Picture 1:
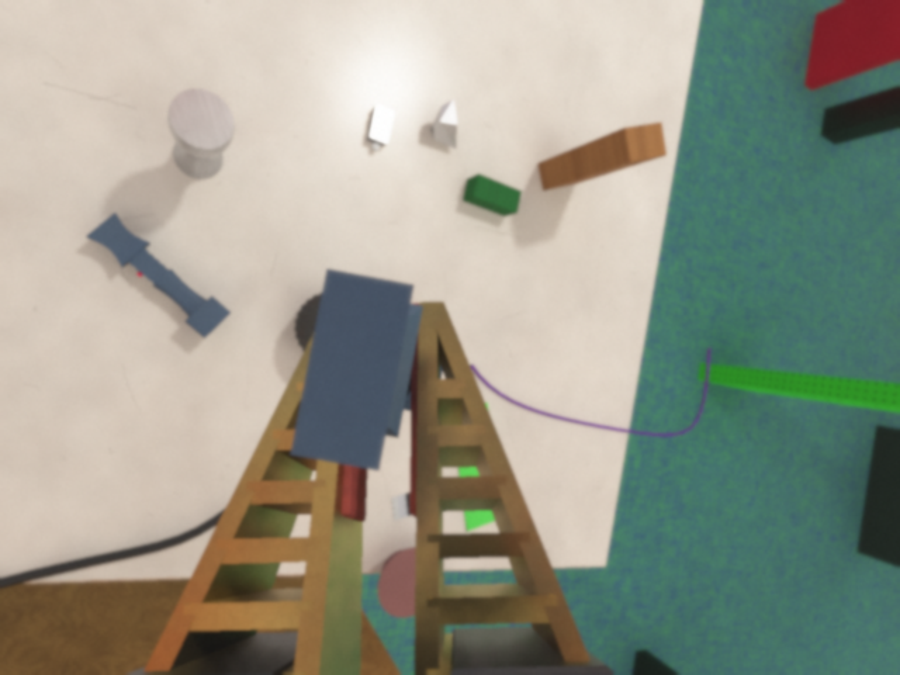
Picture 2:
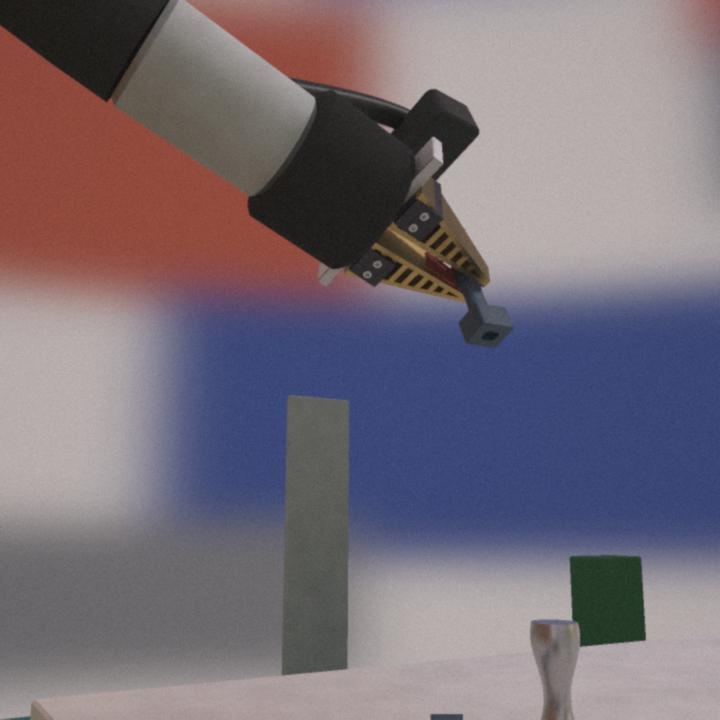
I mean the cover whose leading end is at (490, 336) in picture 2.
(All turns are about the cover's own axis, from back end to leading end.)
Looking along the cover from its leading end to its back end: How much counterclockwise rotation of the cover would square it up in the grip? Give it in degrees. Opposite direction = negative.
-12

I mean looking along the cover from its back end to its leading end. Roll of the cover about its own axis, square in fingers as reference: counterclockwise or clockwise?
clockwise

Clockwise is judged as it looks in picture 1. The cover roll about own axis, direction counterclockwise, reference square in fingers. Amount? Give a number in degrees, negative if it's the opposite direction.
-12

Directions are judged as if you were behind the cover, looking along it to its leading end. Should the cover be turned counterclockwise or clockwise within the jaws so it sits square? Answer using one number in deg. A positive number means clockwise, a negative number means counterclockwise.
-12
